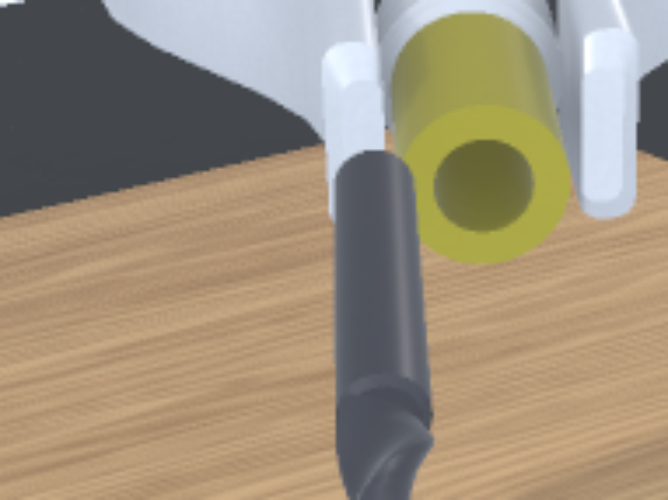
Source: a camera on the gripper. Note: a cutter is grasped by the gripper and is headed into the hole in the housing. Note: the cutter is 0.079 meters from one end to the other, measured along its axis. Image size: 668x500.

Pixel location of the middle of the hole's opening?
[483, 186]
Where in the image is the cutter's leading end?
[374, 184]
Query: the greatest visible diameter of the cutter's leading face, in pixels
65 px
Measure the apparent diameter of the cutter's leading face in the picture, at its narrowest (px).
59 px
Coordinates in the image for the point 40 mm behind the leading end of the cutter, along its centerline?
[385, 455]
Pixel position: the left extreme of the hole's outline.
[433, 191]
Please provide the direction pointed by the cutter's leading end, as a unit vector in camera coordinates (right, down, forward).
[-0.02, -0.51, 0.86]
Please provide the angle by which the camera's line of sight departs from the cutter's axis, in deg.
24°
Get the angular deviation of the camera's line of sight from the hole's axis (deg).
24°
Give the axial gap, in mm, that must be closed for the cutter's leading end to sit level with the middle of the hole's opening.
5 mm
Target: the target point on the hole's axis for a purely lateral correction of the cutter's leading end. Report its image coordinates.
[488, 214]
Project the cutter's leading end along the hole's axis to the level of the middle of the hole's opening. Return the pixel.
[372, 155]
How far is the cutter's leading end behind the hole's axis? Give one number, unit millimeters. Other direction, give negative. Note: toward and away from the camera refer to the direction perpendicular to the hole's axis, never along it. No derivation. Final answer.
-4
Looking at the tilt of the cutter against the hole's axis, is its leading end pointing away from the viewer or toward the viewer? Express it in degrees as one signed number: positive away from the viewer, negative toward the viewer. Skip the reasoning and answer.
0
